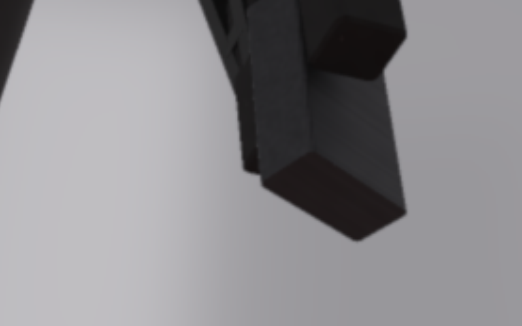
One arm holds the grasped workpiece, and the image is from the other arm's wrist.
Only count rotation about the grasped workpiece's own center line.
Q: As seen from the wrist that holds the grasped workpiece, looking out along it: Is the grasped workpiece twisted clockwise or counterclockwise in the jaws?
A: Counterclockwise
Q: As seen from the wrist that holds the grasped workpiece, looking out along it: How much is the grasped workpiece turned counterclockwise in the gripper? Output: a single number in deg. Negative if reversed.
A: 24
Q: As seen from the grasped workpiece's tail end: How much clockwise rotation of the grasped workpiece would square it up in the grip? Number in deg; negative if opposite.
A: 24
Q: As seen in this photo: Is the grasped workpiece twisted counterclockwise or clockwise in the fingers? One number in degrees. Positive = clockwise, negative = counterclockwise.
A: 24
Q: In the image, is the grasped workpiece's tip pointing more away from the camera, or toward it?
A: Toward
